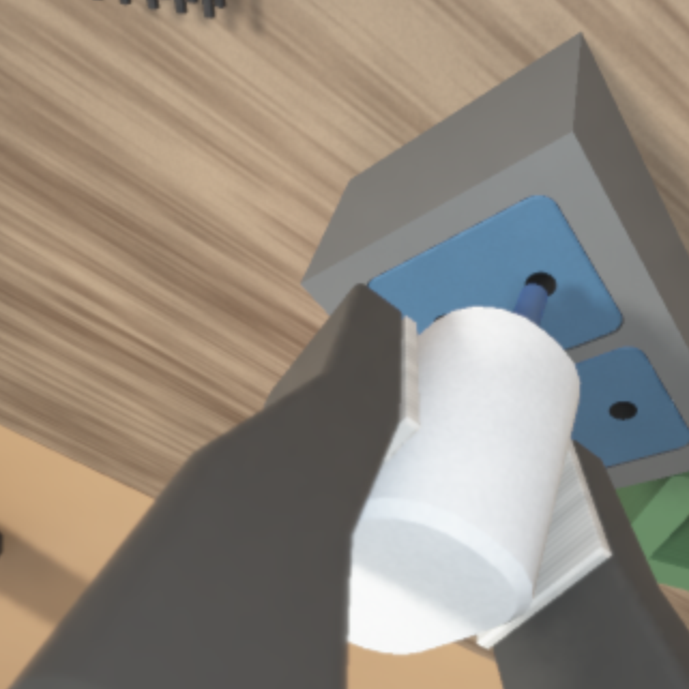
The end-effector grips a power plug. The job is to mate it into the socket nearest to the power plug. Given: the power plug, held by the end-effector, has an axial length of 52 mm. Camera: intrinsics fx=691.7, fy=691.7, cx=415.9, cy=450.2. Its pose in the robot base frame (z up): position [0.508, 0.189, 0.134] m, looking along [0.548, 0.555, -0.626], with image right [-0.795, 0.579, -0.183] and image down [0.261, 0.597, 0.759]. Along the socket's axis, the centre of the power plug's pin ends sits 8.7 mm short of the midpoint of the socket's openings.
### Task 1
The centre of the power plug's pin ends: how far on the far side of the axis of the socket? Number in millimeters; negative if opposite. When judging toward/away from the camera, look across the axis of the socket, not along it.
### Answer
-3
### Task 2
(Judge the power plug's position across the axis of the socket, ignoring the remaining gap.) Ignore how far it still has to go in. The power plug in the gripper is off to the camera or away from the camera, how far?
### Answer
To the camera, 3 mm.
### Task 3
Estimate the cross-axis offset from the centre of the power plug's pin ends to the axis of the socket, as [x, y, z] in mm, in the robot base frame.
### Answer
[2.4, 1.8, 0.0]
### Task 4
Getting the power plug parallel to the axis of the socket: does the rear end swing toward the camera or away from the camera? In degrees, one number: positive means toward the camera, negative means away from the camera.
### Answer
-2
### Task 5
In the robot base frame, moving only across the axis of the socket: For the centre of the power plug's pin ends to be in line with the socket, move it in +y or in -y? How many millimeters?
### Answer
+y, 2 mm
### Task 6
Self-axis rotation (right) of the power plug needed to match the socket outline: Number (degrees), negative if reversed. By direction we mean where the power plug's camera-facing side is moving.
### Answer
16
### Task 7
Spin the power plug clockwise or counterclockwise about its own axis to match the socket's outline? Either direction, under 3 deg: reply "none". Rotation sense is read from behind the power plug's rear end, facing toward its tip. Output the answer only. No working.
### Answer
Clockwise
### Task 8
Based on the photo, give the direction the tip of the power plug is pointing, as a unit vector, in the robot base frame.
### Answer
[-0.07, 0.11, -0.99]
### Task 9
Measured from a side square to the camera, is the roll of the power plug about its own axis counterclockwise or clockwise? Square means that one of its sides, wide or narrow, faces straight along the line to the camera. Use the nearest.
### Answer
Clockwise
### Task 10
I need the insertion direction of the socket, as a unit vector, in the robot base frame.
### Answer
[0.00, 0.00, -1.00]
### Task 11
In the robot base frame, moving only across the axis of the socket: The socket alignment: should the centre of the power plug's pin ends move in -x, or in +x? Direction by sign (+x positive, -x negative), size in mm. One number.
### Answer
2
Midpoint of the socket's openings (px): [492, 306]
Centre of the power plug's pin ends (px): [493, 326]
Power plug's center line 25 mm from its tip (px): [451, 432]
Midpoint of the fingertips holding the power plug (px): [442, 430]
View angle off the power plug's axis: 39 deg
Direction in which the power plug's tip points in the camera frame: [0.30, -0.71, 0.64]
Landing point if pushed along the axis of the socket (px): [498, 293]
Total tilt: 8 deg
